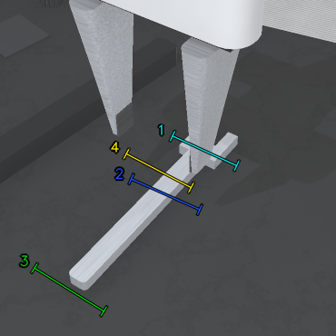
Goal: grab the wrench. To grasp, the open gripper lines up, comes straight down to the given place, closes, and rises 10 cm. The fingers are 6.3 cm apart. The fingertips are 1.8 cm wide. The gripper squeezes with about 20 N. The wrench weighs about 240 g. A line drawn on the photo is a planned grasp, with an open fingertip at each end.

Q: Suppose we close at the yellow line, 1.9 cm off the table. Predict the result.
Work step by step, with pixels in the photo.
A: Open fingertips: [126, 153] and [191, 187]
Way in: clear.
Between the pads: nothing. They close 0.9 cm short of it.
Answer: The fingers miss it, and close on air.
